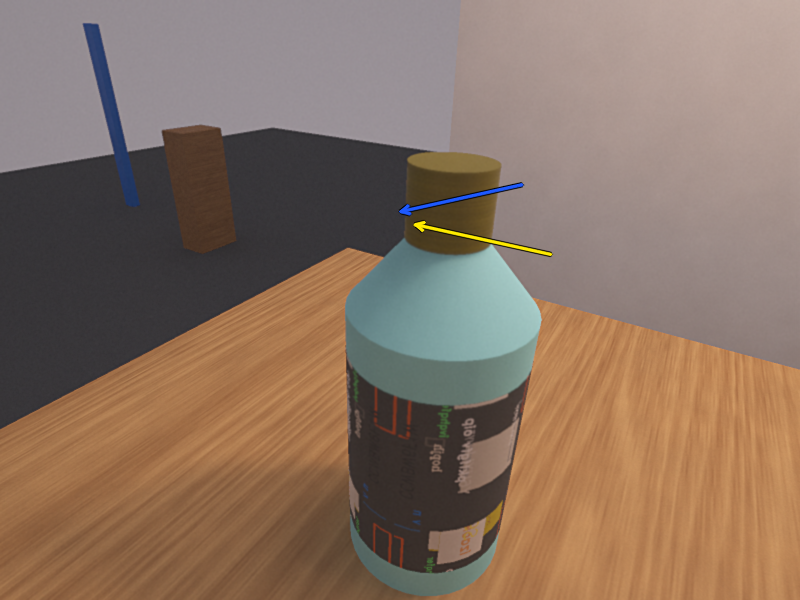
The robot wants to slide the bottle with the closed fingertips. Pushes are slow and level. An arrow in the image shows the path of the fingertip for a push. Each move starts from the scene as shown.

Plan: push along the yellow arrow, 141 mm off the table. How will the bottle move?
It starts to tip over.

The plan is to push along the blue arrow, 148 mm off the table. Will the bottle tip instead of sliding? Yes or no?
Yes
